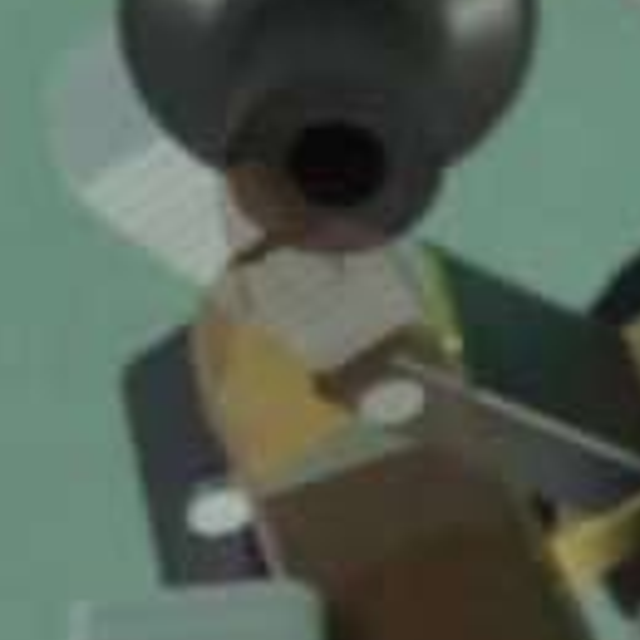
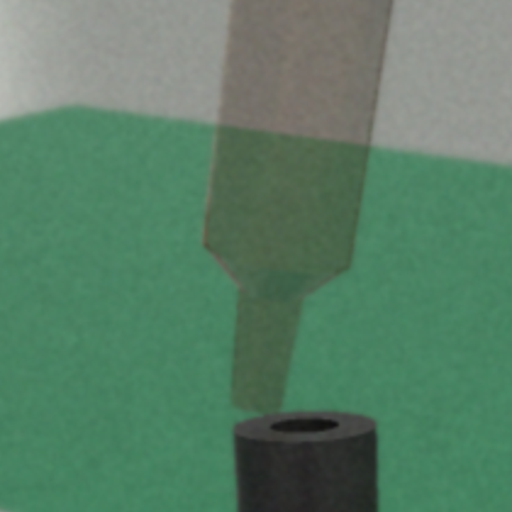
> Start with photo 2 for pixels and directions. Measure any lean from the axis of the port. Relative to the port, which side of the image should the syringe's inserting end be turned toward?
Right
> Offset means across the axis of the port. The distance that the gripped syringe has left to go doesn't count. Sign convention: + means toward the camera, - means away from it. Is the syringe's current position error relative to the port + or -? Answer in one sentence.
The error is -.
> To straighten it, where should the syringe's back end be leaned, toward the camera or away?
It should be leaned away from the camera.
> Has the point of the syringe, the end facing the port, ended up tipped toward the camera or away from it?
Away from it
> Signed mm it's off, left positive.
3.8 mm
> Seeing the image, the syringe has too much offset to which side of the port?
The left
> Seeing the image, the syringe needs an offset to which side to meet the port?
The right
